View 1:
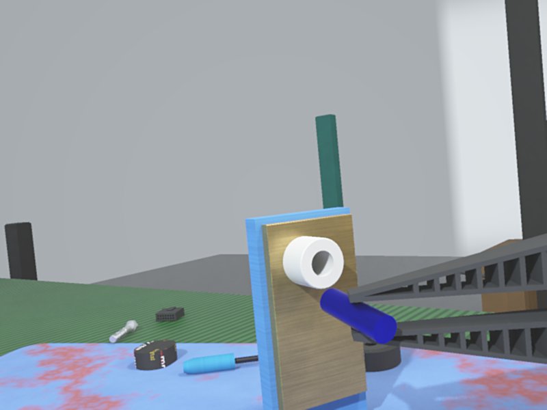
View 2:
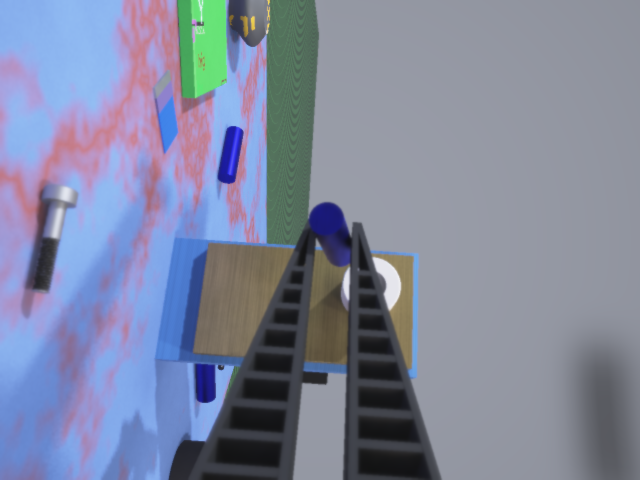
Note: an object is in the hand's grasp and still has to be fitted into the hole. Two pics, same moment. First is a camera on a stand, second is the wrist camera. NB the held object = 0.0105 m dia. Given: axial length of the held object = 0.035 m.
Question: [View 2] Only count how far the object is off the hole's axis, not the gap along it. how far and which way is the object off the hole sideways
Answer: 12 mm left

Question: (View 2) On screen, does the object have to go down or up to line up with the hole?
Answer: Down

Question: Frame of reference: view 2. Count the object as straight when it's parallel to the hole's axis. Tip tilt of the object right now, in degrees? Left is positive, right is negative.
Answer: -8.9°

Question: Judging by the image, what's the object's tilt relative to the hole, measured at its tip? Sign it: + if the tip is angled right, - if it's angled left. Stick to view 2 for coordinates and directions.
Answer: 8.9°
